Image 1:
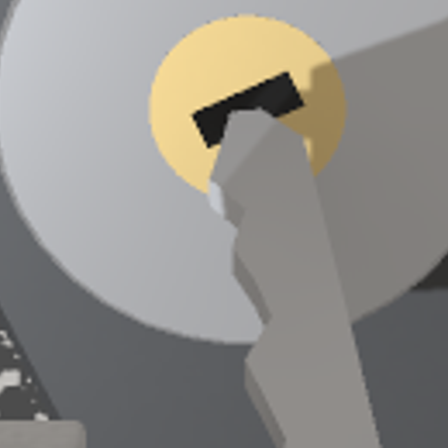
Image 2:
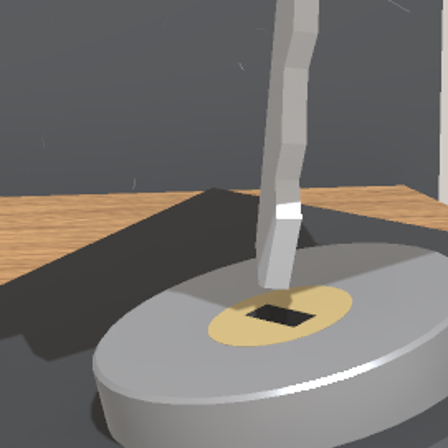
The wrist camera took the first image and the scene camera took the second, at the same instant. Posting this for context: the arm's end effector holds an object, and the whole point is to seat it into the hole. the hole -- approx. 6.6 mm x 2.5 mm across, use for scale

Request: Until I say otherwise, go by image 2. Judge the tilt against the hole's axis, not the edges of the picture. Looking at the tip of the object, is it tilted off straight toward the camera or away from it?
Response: Toward
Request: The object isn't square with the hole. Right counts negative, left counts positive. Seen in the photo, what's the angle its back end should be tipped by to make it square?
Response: 17.9°
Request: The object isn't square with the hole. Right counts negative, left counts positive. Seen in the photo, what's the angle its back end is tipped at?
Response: -17.9°
